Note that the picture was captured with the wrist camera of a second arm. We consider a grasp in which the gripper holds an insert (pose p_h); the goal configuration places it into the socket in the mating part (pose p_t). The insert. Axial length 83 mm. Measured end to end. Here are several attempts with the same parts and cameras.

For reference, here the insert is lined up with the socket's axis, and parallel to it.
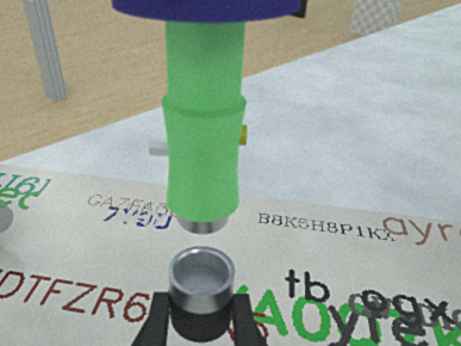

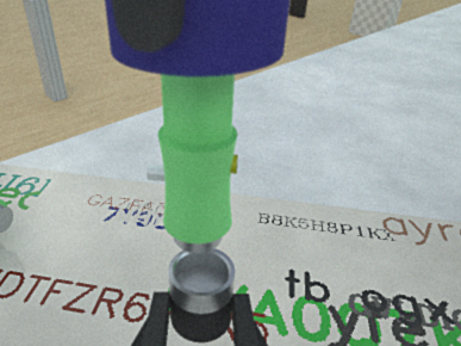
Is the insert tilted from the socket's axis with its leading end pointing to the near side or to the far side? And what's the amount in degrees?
1° to the far side
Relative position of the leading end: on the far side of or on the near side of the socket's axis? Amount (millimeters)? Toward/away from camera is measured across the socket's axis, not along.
2.6 mm to the far side
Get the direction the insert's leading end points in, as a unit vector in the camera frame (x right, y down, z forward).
[0.00, 0.84, 0.55]

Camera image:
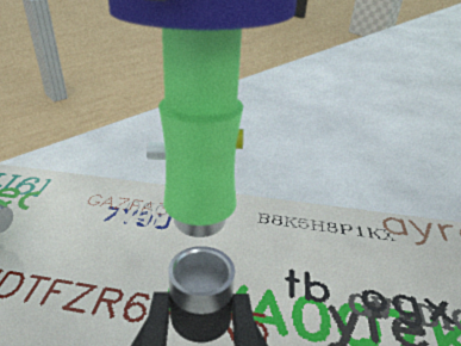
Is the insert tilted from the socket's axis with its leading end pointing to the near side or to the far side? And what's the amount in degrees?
0°
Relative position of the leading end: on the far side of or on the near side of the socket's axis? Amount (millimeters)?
0.1 mm to the far side
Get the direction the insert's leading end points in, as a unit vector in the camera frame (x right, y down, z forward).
[-0.01, 0.85, 0.53]

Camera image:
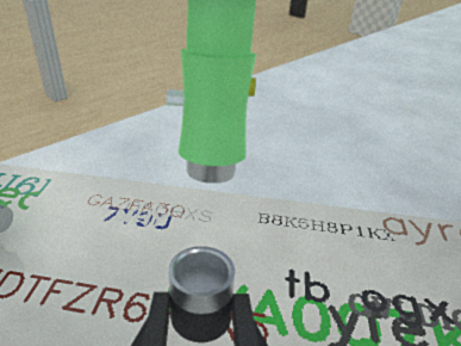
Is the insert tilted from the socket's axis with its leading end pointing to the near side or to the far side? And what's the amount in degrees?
8° to the near side
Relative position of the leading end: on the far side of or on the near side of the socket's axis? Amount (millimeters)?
13.1 mm to the far side
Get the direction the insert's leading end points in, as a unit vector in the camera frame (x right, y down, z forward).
[-0.05, 0.91, 0.41]

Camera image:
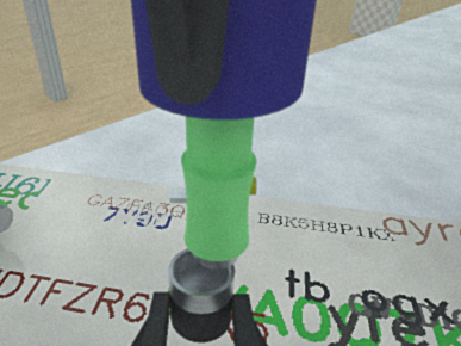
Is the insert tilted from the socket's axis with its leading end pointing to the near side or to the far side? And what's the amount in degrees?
3° to the far side
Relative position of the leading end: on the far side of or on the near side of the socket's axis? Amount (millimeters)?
4.9 mm to the far side
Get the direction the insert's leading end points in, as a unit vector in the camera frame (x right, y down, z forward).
[0.00, 0.82, 0.57]

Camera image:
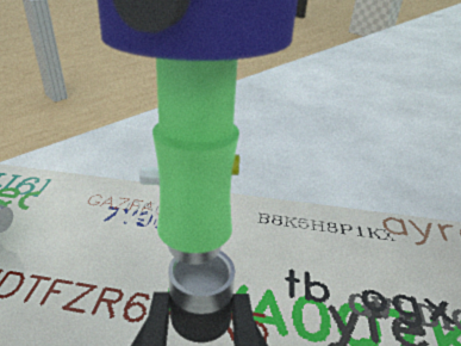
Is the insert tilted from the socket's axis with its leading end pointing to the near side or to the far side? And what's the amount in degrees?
1° to the near side
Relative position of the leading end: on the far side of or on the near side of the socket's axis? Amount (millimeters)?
6.0 mm to the near side
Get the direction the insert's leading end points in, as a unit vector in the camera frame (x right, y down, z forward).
[-0.02, 0.86, 0.52]

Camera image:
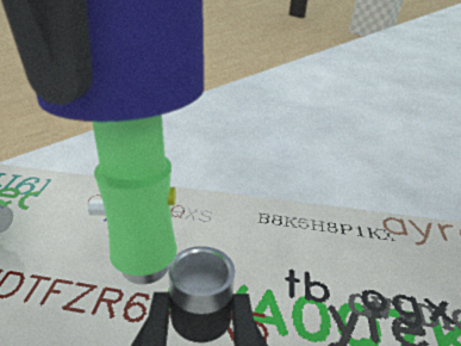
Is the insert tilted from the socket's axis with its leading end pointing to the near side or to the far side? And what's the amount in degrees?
2° to the near side
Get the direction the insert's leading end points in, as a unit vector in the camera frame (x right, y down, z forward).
[0.02, 0.86, 0.51]

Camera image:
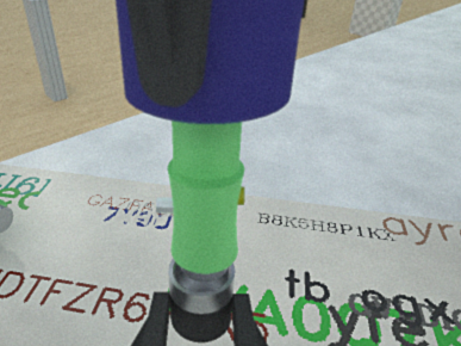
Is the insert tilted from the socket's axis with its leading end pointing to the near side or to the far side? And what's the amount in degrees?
0°
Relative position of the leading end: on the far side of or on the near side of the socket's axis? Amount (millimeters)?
0.1 mm to the far side
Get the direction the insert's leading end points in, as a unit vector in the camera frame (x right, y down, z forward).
[-0.01, 0.85, 0.53]
